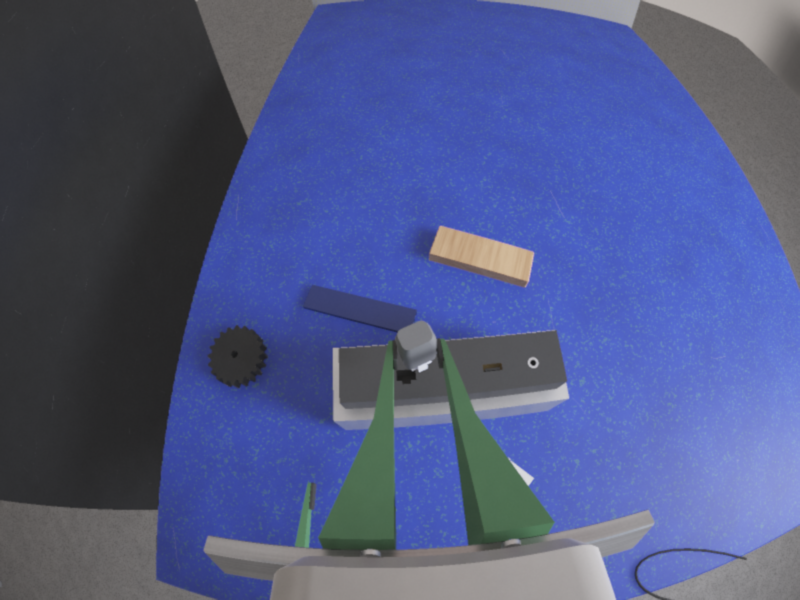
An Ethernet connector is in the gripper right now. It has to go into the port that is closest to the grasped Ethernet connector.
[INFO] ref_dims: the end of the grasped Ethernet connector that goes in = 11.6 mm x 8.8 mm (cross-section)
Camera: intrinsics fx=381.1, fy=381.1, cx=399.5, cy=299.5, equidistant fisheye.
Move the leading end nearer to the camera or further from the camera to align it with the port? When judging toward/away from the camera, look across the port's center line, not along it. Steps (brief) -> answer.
Leading end at [419, 361], port at [406, 375]
Gap along the axis ≈ 22.9 mm
Pushed straight in, it lands at [418, 372]
Its miss has a component of 2.0 px further from the camera
Scale that way ≈ 1.59 px/mm
Offset = 2.0 / 1.59 = 1.3 mm
=> nearer

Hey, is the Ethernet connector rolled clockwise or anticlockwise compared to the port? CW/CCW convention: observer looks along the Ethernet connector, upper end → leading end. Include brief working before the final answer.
Across its leading end, its midline runs from [409, 365] to [428, 357]
Matched to the port, that would run from [408, 362] to [429, 360]
So it's rolled about 20° anticlockwise
=> anticlockwise

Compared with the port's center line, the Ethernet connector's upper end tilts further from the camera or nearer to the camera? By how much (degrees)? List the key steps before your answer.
Leading end at [419, 361]
30 mm back along its center line: [416, 345]
If it were straight, that would be at [419, 342]
The difference has a component of 2.4 px nearer to the camera
At about 1.98 px/mm, that's 2.4 / 1.98 = 1.2 mm
Its upper end leans asin(1.2 / 30) = 2° that way, so its leading end points further from the camera
=> 2° nearer

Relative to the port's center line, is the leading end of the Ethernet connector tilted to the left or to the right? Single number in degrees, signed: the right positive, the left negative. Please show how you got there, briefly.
Leading end at [419, 361]
30 mm back along its center line: [416, 345]
If it were straight, that would be at [419, 342]
The difference has a component of 3.4 px to the left
At about 2.11 px/mm, that's 3.4 / 2.11 = 1.6 mm
Its upper end leans asin(1.6 / 30) = 3° that way, so its leading end points to the right
=> 3

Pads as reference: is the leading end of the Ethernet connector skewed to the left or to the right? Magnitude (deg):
5° right

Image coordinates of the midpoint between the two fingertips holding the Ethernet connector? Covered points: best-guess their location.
[416, 343]

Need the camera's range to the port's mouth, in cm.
23.1 cm

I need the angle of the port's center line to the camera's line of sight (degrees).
15

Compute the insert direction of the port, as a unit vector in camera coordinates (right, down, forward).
[0.04, 0.45, 0.89]

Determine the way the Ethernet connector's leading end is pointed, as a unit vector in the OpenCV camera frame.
[0.09, 0.41, 0.91]

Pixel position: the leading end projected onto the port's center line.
[405, 364]
